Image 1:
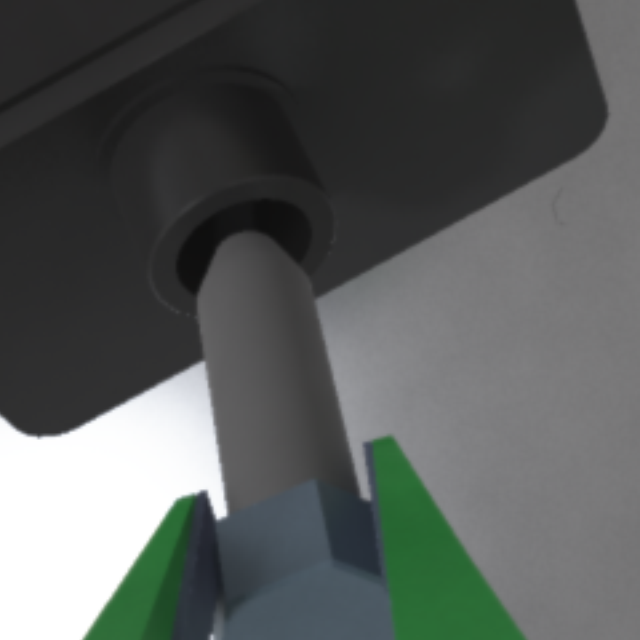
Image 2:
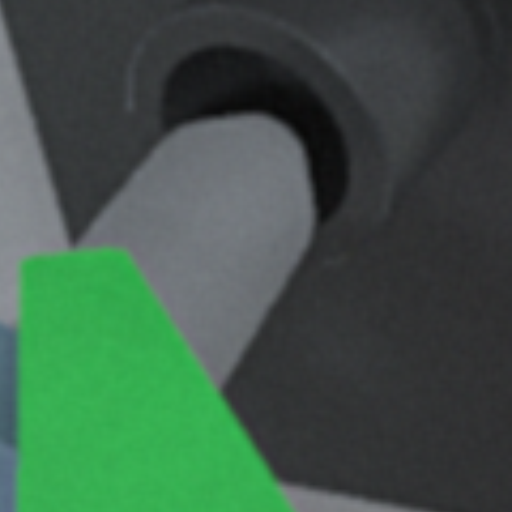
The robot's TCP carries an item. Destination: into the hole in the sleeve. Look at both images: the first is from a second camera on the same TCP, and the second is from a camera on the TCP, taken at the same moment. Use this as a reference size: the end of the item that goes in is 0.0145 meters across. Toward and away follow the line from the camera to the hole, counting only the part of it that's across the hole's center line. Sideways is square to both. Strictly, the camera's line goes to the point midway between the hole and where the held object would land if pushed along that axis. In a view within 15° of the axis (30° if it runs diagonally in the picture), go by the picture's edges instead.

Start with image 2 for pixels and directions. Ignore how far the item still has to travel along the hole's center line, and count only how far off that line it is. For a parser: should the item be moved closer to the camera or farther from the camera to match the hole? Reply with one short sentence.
It should be moved farther from the camera.
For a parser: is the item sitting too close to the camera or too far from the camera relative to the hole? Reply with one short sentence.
It is too close to the camera.
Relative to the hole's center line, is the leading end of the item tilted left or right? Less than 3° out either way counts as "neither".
Left
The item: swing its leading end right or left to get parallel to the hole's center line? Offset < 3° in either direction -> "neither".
Right
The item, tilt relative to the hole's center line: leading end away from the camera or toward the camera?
Away
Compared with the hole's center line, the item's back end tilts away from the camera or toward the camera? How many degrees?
Toward, 15°
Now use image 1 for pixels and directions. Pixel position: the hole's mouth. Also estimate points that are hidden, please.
(244, 251)
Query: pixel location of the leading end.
(247, 258)
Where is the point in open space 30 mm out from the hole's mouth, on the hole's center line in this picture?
(325, 429)
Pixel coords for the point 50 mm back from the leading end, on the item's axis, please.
(303, 553)
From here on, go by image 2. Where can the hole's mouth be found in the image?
(252, 140)
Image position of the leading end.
(257, 160)
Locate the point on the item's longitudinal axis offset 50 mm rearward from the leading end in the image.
(33, 474)
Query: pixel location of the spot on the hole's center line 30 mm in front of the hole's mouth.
(62, 336)
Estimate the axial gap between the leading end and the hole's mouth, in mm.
3 mm
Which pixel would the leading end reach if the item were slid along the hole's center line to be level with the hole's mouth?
(273, 144)
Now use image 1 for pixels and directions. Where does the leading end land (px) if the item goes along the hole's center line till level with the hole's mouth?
(240, 242)
